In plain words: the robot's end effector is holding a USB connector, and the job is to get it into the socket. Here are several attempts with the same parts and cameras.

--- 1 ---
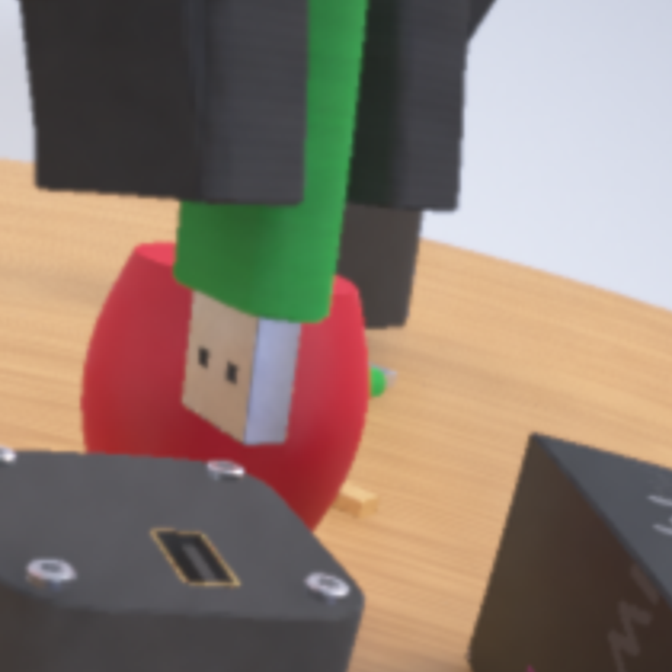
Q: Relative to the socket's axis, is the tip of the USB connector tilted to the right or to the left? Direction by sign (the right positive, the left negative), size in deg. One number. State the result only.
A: 3
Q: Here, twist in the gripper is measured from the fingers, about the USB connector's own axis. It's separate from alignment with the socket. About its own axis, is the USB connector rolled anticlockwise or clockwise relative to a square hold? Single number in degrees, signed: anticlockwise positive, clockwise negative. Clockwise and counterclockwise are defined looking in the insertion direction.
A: -18
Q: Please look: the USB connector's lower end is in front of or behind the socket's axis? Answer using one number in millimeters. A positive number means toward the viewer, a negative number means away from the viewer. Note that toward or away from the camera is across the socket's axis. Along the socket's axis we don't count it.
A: 4.3
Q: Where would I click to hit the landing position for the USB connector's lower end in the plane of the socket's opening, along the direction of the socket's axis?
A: (203, 575)

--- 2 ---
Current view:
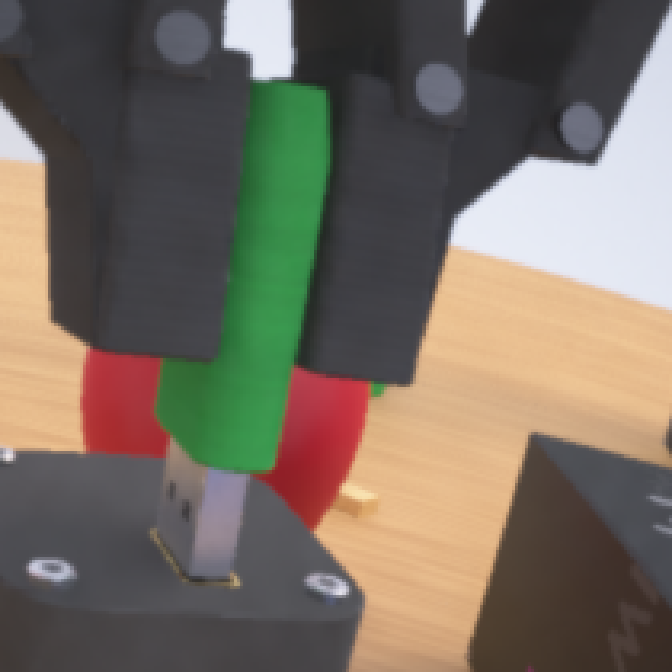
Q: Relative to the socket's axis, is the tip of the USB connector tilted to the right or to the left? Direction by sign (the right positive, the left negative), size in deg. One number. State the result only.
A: 0
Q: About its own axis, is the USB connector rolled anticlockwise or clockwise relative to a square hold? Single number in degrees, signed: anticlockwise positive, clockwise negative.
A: 0
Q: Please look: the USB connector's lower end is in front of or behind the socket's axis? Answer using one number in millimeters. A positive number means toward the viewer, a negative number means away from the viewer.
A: -0.1
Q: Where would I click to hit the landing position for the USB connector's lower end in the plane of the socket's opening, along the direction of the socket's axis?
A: (190, 556)

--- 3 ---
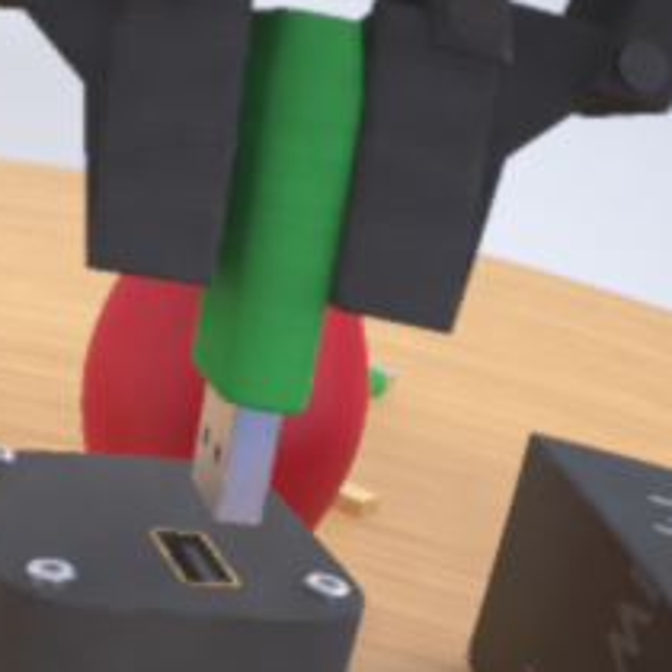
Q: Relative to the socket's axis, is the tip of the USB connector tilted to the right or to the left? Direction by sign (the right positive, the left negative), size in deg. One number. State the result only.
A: 0
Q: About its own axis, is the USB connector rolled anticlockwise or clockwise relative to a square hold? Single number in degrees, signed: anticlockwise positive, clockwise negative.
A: 10
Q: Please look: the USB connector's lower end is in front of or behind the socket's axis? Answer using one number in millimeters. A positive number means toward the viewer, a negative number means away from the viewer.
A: 1.1
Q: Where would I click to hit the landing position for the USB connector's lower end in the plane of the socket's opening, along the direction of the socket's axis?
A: (212, 564)

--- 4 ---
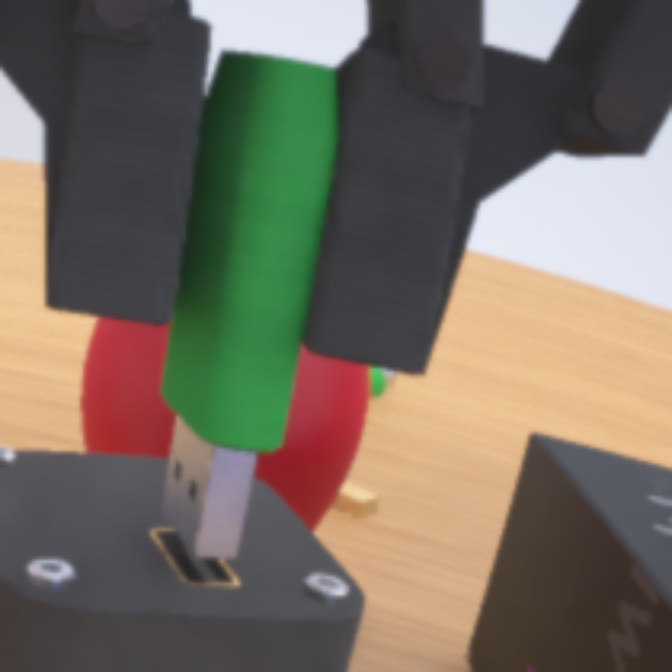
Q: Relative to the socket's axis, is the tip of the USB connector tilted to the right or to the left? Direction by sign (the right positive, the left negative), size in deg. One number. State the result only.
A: 0
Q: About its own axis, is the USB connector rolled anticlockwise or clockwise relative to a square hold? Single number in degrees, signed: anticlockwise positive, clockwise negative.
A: 18
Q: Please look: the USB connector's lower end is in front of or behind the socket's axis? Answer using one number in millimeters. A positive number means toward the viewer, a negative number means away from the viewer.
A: 0.0
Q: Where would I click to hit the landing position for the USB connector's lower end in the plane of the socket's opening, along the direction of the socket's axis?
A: (193, 557)

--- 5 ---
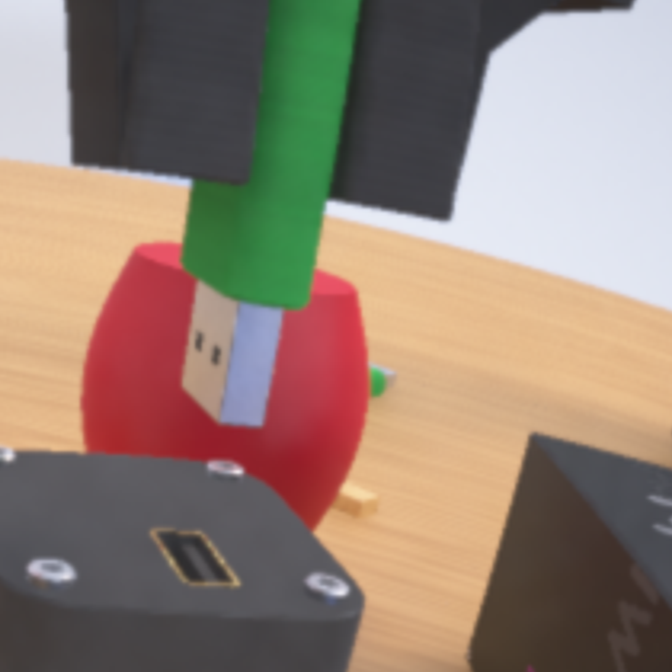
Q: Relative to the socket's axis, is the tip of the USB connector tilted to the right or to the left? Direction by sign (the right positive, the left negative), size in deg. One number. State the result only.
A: 0
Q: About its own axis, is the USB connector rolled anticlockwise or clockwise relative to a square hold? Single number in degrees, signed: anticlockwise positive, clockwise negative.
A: 0
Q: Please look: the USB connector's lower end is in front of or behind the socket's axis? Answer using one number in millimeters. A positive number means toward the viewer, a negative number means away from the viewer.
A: 0.0
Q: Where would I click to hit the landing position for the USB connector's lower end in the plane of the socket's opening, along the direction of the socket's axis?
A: (193, 557)

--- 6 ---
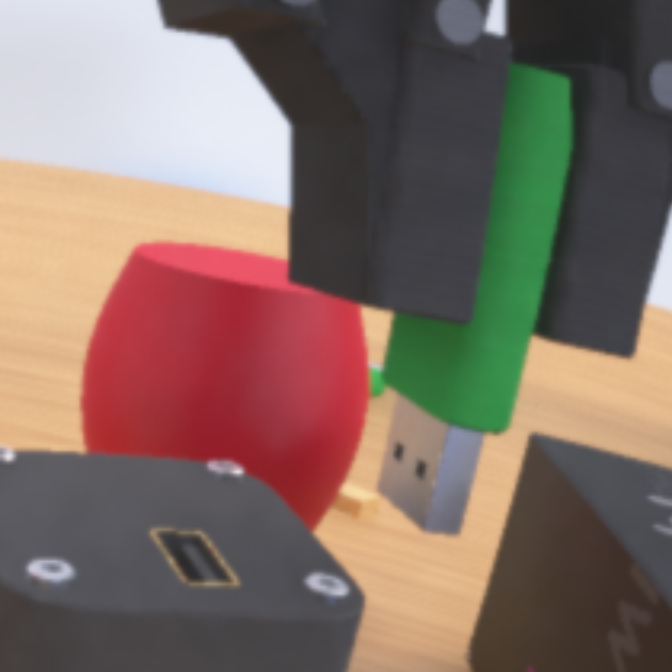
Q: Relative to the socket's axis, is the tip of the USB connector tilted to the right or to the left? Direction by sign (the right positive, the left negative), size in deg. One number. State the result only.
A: 1
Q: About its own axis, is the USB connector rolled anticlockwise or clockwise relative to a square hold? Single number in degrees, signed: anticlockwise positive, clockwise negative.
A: 0
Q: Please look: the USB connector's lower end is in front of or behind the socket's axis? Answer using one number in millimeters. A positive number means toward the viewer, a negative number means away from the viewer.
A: -10.6
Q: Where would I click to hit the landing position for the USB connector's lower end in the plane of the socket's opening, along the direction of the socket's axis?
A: (401, 571)

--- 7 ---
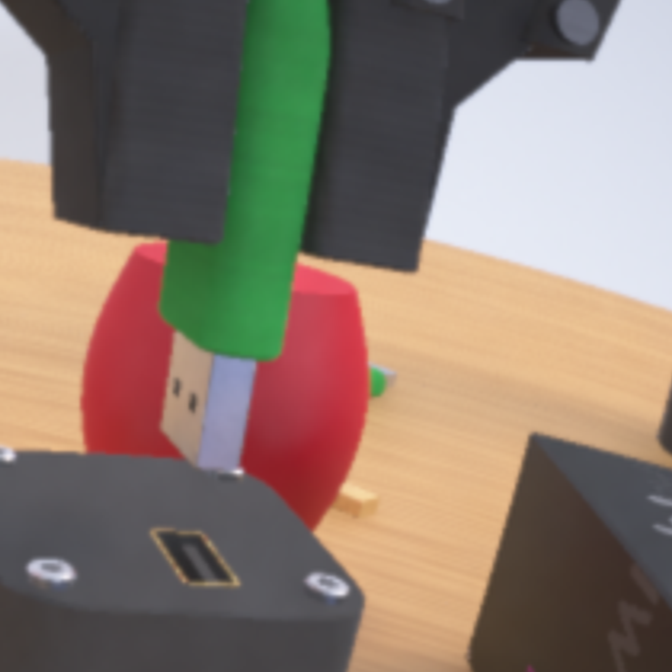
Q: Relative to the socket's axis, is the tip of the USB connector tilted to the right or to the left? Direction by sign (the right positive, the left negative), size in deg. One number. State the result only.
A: 0
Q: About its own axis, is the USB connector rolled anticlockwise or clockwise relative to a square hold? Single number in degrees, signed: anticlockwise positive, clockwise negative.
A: 0
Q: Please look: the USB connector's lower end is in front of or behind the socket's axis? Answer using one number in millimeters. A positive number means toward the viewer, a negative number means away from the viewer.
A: -3.4
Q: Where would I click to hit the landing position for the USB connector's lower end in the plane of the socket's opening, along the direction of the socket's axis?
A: (181, 542)
